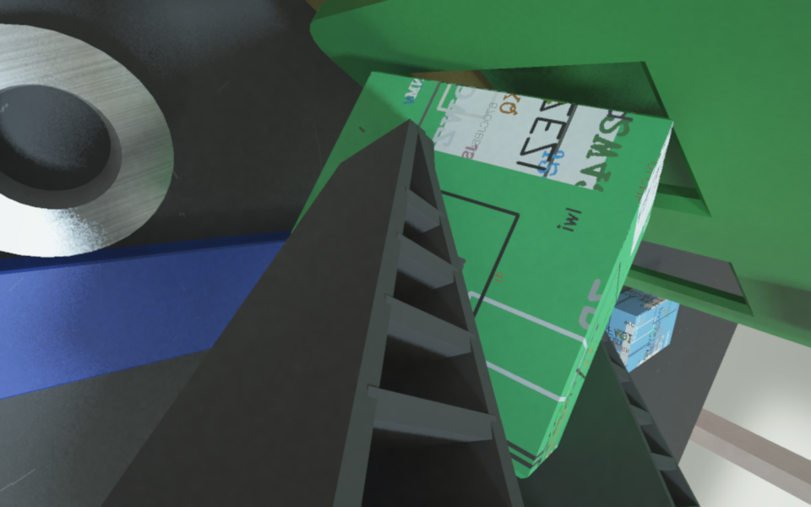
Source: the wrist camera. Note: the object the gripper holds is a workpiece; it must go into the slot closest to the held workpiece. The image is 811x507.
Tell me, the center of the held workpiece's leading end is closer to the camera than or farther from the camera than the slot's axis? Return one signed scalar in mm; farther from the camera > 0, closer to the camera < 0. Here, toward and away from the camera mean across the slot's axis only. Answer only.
-3.5

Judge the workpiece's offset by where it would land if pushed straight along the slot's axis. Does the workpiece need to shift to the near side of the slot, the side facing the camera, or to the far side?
far

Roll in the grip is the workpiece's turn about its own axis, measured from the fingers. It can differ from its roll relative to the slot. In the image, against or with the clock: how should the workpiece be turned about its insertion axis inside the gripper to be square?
against the clock

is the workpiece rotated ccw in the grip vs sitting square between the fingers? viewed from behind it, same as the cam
no

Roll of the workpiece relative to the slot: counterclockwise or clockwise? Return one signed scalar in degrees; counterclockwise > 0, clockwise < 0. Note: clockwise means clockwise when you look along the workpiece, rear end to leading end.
-19

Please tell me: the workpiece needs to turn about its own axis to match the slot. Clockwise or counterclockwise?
Counterclockwise

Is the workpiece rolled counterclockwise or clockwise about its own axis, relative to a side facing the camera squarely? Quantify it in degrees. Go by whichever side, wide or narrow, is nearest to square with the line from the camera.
21° counterclockwise

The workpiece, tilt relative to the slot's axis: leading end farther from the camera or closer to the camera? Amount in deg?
3° farther

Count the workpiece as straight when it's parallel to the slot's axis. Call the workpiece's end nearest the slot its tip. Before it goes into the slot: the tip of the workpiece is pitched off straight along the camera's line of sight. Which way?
Away from the lens
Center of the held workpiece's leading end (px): [518, 147]
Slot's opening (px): [533, 141]
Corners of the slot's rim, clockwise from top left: [392, 81], [631, 74], [695, 209], [488, 172]
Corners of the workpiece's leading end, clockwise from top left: [377, 71], [669, 118], [646, 217], [441, 162]
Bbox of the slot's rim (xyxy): [392, 74, 695, 209]
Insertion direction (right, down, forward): [0.46, -0.89, 0.05]
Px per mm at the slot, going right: 5.8
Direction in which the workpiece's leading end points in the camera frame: [0.42, -0.90, 0.10]
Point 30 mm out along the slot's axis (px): [455, 295]
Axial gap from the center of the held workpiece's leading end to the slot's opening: 3.5 mm
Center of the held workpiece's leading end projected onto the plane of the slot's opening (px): [528, 129]
